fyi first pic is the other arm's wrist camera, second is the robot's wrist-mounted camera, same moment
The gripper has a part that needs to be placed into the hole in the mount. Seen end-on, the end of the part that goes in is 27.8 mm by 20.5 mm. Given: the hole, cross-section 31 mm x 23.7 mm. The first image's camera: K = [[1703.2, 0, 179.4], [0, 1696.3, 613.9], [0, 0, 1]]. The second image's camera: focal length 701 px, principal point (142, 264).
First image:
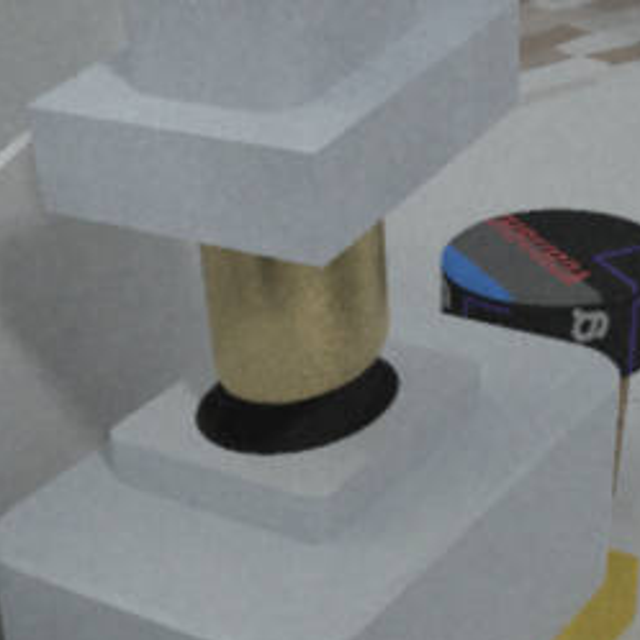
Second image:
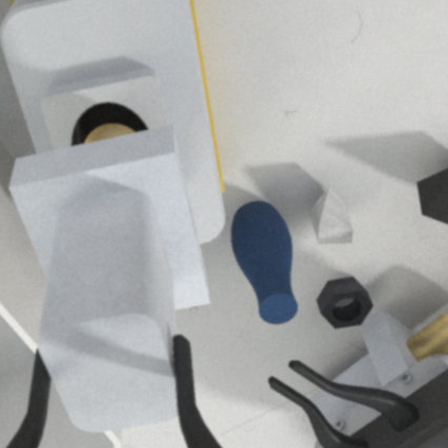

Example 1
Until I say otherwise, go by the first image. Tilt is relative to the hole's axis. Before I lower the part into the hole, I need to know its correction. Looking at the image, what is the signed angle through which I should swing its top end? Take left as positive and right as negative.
-2.2°

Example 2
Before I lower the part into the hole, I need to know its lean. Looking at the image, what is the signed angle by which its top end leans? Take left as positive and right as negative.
2.2°

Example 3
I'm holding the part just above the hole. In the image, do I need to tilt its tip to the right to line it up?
No

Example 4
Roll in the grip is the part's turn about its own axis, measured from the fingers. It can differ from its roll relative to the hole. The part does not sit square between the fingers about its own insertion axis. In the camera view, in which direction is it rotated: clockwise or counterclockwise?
Counterclockwise

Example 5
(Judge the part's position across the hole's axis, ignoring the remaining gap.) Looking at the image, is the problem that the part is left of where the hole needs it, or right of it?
It's right of it.

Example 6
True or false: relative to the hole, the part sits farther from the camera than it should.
False

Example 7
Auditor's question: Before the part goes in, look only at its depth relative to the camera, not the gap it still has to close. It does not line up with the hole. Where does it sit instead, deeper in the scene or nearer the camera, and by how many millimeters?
Nearer the camera, 1 mm

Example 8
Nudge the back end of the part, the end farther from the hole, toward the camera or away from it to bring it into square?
Away from it

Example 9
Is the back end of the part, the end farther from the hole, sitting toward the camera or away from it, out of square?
Toward the camera
